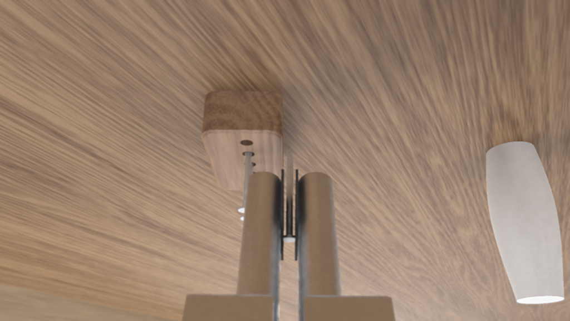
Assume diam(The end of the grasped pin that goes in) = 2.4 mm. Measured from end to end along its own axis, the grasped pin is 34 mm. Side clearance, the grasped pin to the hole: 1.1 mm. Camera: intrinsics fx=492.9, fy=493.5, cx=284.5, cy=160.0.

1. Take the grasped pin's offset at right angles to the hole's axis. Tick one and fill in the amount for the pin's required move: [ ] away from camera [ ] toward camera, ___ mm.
Toward camera, 1.2 mm

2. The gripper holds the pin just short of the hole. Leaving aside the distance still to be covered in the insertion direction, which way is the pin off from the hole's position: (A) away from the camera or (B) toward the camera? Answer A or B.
A

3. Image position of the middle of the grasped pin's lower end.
[290, 148]

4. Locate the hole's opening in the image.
[246, 142]

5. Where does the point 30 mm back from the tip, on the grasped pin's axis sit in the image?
[289, 229]

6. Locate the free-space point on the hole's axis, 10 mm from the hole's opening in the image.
[245, 168]

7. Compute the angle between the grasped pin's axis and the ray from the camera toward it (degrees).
63.5 degrees

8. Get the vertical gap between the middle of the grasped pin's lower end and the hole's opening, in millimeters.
1.2 mm

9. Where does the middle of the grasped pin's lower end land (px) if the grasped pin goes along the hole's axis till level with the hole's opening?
[290, 145]
